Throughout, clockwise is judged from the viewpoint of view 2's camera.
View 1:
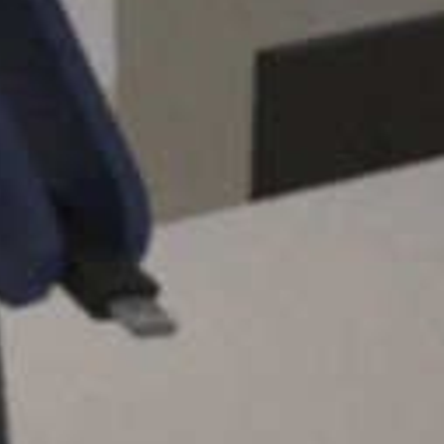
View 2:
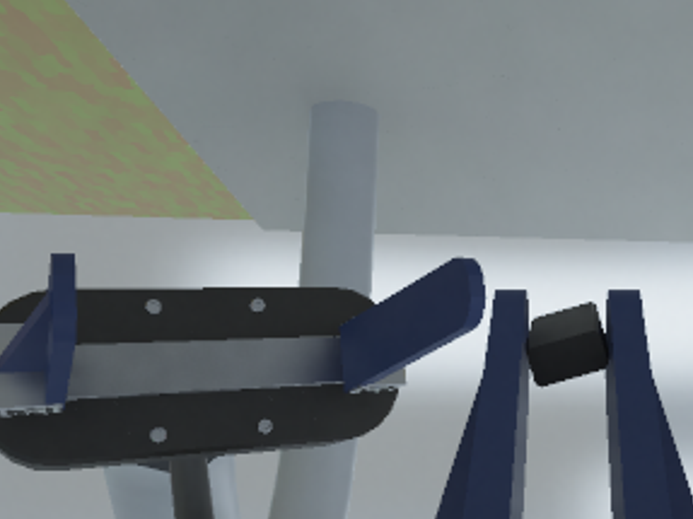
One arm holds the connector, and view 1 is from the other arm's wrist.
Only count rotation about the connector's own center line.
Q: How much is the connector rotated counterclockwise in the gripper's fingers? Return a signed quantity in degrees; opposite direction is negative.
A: +16
